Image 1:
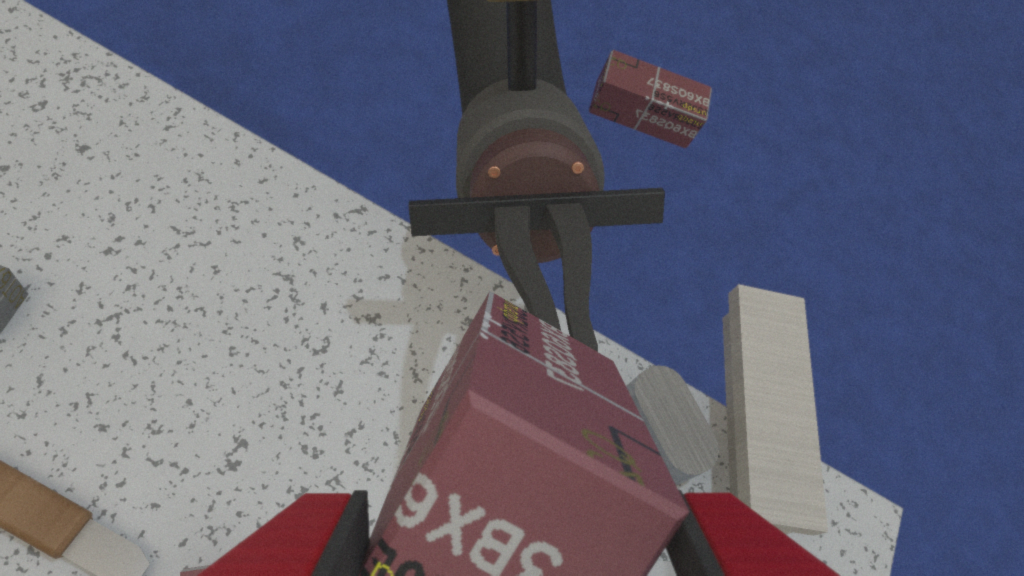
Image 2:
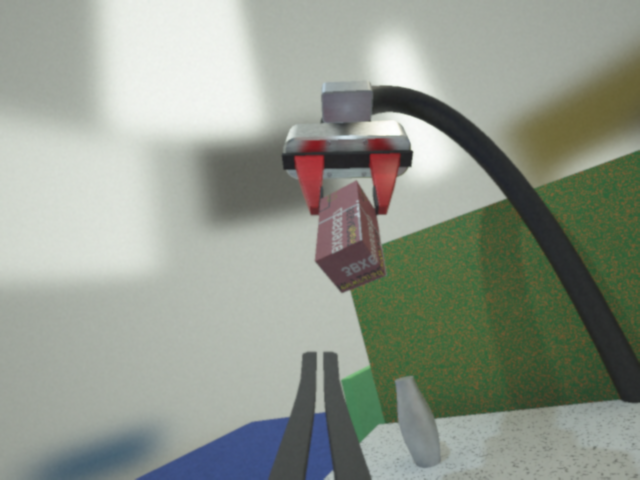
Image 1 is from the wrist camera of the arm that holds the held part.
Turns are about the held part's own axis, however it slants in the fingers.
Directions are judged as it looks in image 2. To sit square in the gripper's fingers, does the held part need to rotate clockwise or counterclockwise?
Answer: Clockwise

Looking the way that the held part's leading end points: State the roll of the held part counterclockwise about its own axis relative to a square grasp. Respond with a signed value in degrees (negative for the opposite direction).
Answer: -30.2
